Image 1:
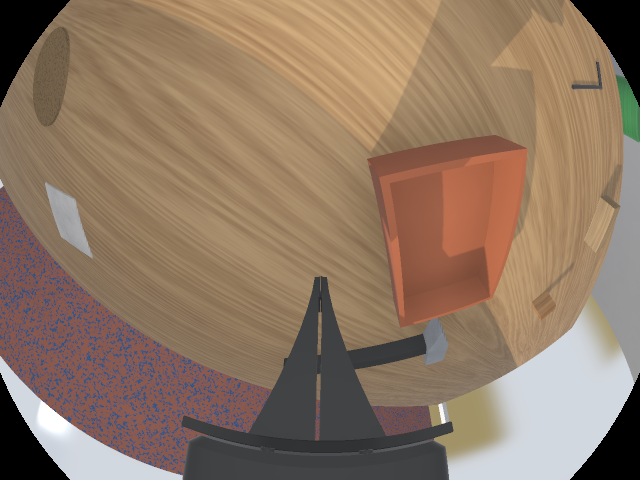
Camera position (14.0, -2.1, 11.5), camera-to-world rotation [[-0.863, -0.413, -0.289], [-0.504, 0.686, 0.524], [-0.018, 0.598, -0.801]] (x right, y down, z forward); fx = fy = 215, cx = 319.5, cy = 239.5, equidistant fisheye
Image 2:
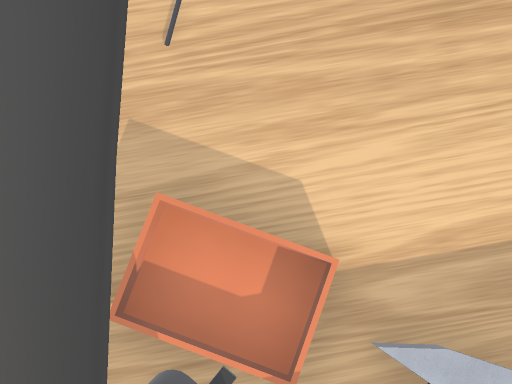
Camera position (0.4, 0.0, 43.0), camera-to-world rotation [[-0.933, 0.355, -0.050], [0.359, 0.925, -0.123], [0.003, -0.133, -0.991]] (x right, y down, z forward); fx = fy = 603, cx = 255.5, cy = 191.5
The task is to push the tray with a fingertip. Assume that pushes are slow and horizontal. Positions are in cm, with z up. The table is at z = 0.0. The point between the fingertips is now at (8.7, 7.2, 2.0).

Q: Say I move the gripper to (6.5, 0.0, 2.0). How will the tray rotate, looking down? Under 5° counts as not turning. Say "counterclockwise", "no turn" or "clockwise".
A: clockwise

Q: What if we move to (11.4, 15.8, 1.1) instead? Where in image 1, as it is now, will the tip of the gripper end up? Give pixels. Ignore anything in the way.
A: (249, 317)

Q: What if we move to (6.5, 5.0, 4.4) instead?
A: (373, 305)

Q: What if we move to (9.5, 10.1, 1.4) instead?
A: (292, 295)

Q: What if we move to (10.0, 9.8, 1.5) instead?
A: (287, 292)

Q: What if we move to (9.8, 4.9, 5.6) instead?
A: (323, 306)
